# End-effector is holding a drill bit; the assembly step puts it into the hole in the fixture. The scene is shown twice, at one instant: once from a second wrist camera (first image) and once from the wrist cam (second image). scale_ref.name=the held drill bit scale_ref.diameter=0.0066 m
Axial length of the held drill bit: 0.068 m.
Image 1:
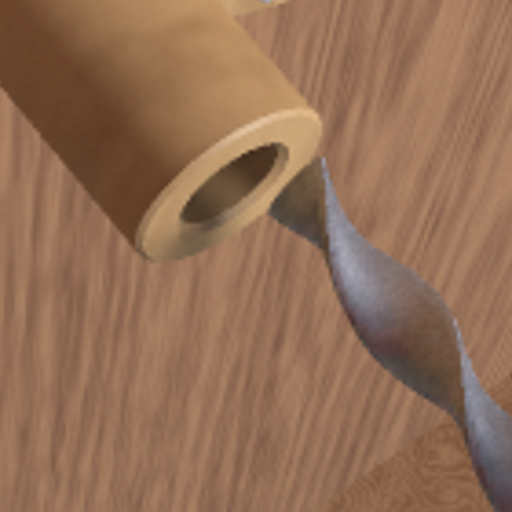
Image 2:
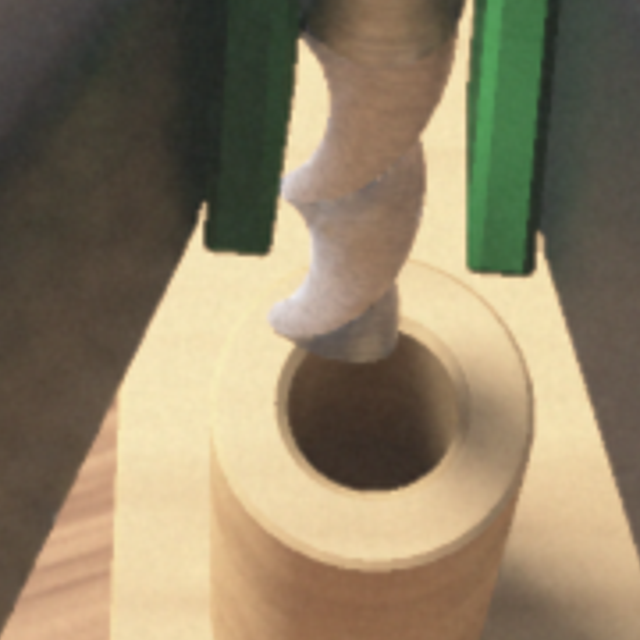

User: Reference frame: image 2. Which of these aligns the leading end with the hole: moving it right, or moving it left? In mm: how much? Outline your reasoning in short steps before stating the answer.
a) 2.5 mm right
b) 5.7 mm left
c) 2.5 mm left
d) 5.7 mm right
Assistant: Leading end at (331, 329), hole at (373, 403)
Gap along the axis ≈ 2.7 mm
Pushed straight in, it lands at (330, 349)
Its miss has a component of 48.9 px left
Scale that way ≈ 19.71 px/mm
Offset = 48.9 / 19.71 = 2.5 mm
So: a
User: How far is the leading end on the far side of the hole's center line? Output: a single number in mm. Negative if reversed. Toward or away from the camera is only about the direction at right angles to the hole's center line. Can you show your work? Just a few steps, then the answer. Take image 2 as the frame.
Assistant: Image 2: leading end at (331, 329), hole at (373, 403)
Image 1: leading end at (295, 186), hole at (234, 189)
Let g be the gap along the axis, d the offset away from image 2's camera, and s the offset to the right in image 2
s ≈ -2.5 mm
In image 2 it looks 3.3 mm out along the axis: 0.35 g + 0.94 d + 0.02 s = 3.3
In image 1 it looks 2.6 mm out along the axis: 0.93 g + 0.27 d + 0.24 s = 2.6
Solving: g = 2.7 mm, d = 2.6 mm
So: 2.6
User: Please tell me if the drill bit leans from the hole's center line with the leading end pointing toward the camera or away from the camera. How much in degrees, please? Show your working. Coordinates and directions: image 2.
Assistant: If it were straight, the drill bit would be seen about 22° from end-on
It's seen about 20° from end-on
Its tail end leans 22 - 20 = 2° toward the camera, so its leading end points away from the camera
So: 2 deg away
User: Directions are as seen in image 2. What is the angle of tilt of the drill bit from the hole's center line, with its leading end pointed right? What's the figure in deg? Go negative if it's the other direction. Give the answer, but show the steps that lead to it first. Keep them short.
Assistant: Leading end at (331, 329)
30 mm back along its center line: (369, 75)
If it were straight, that would be at (357, 55)
The difference has a component of 13.8 px right
At about 24.23 px/mm, that's 13.8 / 24.23 = 0.6 mm
Its tail end leans asin(0.6 / 30) = 1° that way, so its leading end points left
So: -1
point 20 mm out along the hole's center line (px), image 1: (400, 385)
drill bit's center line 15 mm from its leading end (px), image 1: (414, 335)
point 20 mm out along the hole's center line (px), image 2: (394, 243)
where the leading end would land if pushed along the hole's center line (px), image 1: (273, 160)
